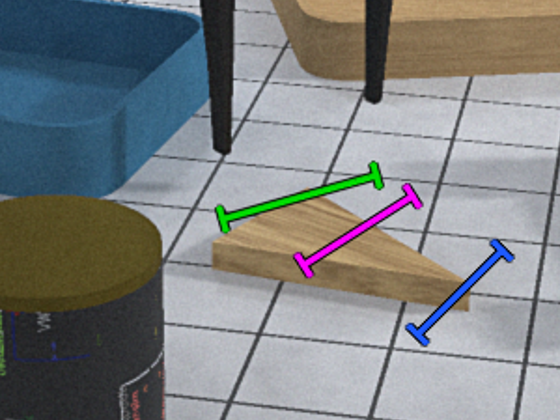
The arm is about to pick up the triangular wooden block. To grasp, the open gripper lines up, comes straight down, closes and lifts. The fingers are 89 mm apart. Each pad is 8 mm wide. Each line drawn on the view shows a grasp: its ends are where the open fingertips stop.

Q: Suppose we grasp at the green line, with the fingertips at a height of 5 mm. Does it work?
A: No.
